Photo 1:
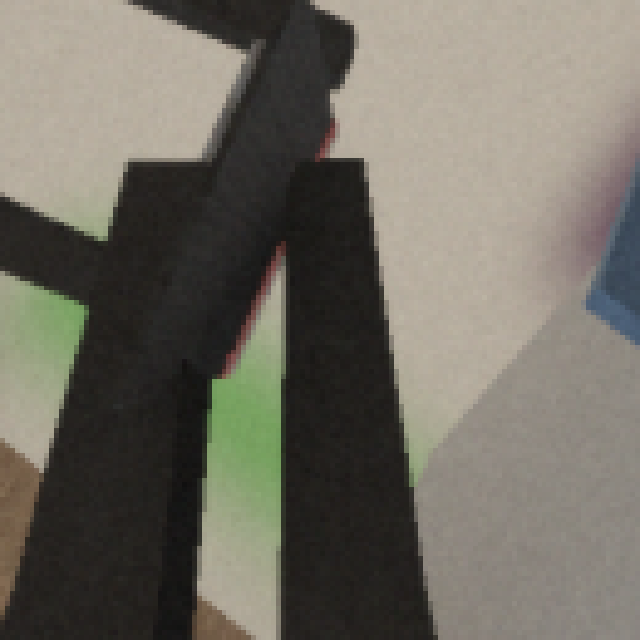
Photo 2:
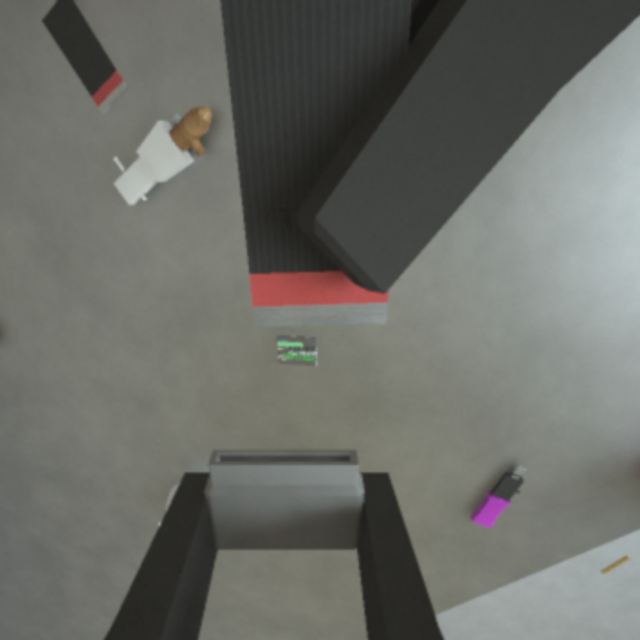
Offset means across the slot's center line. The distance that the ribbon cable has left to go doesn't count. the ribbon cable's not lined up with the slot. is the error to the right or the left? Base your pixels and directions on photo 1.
to the right

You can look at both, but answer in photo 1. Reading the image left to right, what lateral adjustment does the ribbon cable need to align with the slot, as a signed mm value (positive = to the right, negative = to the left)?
-7.3 mm

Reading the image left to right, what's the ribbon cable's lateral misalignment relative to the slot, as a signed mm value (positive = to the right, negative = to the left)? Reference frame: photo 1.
+7.3 mm

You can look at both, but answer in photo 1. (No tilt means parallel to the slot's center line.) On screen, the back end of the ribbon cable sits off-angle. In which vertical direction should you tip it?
Down

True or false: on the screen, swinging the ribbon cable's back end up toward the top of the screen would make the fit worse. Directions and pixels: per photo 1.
True

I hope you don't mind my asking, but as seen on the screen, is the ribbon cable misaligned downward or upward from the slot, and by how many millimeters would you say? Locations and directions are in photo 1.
Downward, 11.2 mm

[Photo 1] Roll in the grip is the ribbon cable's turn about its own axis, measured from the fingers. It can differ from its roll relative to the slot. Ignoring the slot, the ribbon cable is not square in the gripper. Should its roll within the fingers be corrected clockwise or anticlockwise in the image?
Anticlockwise

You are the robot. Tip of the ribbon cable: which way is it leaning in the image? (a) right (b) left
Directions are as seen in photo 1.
a
